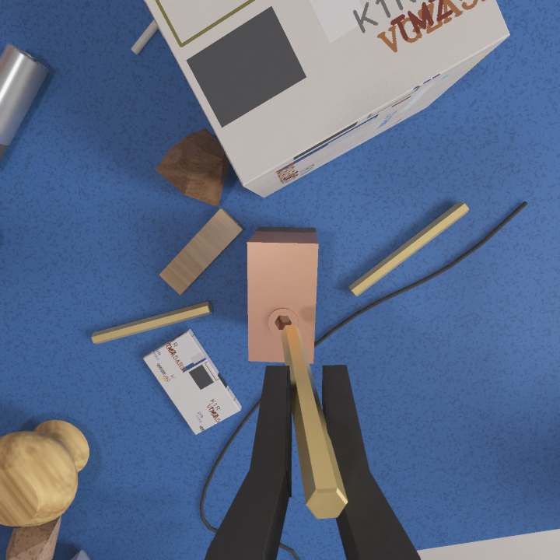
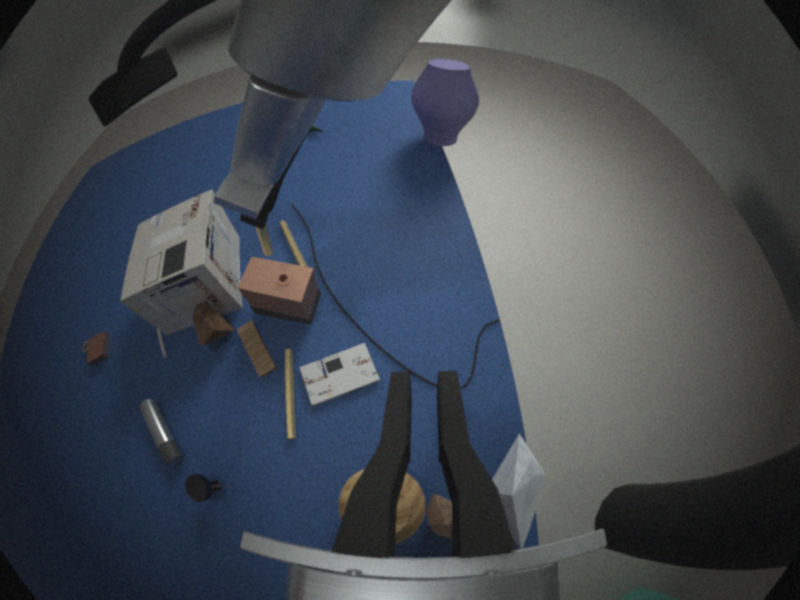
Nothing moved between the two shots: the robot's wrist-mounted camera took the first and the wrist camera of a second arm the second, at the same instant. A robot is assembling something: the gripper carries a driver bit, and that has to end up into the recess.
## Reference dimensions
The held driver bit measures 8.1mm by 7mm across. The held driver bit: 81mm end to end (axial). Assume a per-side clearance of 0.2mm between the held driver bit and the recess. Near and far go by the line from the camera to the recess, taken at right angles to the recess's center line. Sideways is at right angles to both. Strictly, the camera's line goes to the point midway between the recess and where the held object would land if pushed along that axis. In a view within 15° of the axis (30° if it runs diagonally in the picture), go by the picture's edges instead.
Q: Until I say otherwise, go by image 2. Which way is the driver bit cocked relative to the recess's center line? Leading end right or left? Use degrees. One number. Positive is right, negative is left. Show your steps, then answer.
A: Leading end at (269, 253)
20 mm back along its center line: (263, 234)
If it were straight, that would be at (262, 237)
The difference has a component of 1.8 px right
At about 1.34 px/mm, that's 1.8 / 1.34 = 1.3 mm
Its rear end leans asin(1.3 / 20) = 4° that way, so its leading end points left
Answer: -4
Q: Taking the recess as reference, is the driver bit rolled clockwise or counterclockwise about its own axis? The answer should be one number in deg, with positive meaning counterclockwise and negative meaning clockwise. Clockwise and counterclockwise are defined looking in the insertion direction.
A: +3
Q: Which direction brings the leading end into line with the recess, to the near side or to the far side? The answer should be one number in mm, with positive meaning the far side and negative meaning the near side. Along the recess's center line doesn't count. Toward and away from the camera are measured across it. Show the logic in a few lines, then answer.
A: Image 2: leading end at (269, 253), recess at (283, 277)
Image 1: leading end at (290, 332), recess at (283, 322)
Let g be the gap along the axis, d the offset away from image 2's camera, and s the offset to the right in image 2
s ≈ -2.9 mm
In image 2 it looks 22.7 mm out along the axis: 0.57 g + 0.82 d + 0.01 s = 22.7
In image 1 it looks 3.6 mm out along the axis: 0.39 g - 0.67 d + 0.63 s = 3.6
Solving: g = 28.0 mm, d = 8.2 mm
Answer: -8.2
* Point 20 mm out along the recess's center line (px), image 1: (280, 340)
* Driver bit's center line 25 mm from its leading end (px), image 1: (296, 362)
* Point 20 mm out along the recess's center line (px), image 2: (277, 264)
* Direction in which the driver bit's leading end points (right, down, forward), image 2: [-0.12, 0.55, 0.82]
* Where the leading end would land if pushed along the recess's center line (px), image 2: (277, 272)
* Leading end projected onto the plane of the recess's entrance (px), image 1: (292, 308)
